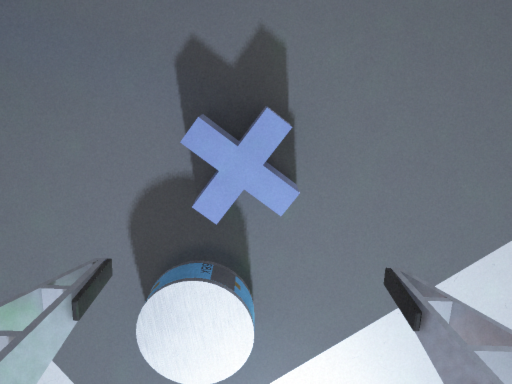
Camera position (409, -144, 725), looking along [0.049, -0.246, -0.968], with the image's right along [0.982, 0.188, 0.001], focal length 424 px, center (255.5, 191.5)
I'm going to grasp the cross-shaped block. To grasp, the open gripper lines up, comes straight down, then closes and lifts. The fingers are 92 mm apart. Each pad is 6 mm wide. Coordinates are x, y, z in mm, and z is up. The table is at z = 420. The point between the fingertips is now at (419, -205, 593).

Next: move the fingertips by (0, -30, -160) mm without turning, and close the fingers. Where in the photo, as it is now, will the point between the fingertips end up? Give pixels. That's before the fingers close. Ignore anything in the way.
(244, 213)

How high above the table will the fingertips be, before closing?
13 mm

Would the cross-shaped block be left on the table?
Yes

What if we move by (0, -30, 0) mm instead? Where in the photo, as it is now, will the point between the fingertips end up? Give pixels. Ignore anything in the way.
(233, 347)

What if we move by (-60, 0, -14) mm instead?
(87, 226)

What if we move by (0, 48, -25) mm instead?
(273, 123)

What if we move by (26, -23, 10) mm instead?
(312, 358)

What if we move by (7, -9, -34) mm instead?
(263, 258)

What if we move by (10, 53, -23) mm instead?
(303, 116)
